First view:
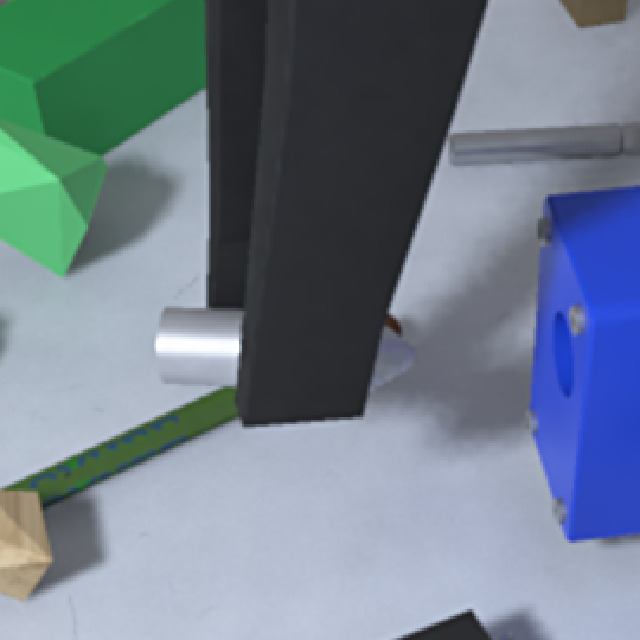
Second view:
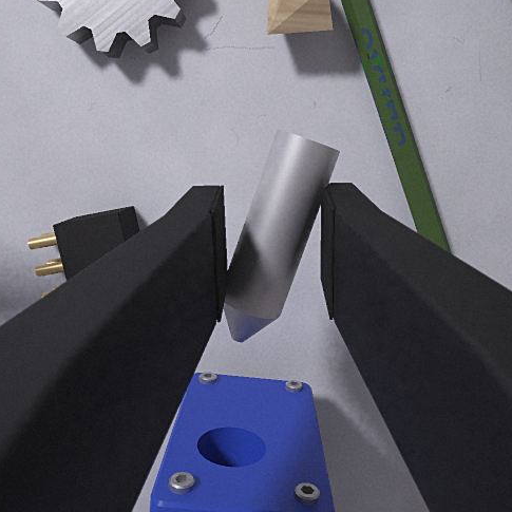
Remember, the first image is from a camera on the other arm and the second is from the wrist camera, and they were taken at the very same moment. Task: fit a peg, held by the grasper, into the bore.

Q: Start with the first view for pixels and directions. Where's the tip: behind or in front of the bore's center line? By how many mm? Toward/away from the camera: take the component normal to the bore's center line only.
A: 4 mm in front

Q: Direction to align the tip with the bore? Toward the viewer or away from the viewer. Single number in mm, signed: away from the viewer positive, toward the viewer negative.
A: 4

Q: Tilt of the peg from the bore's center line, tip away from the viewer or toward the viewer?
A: Toward

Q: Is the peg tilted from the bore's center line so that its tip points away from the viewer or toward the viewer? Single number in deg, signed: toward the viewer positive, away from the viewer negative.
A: 9

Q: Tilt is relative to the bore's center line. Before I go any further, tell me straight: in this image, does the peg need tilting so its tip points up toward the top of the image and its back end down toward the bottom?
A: Yes

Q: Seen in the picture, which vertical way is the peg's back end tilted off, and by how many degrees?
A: Up, 9°

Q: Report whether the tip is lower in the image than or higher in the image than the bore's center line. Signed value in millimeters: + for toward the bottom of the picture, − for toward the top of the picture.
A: -3
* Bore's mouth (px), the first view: (563, 354)
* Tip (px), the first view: (415, 356)
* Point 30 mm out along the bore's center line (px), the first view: (398, 374)
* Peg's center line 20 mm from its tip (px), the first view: (302, 351)
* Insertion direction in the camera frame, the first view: [0.99, -0.13, 0.09]
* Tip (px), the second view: (237, 339)
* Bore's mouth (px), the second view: (231, 445)
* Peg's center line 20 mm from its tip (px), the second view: (268, 252)
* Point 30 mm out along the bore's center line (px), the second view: (245, 319)
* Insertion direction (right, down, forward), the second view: [-0.11, 0.99, 0.12]
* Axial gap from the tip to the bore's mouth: 27 mm
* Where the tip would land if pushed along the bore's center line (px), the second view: (225, 457)
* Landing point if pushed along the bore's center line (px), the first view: (566, 338)
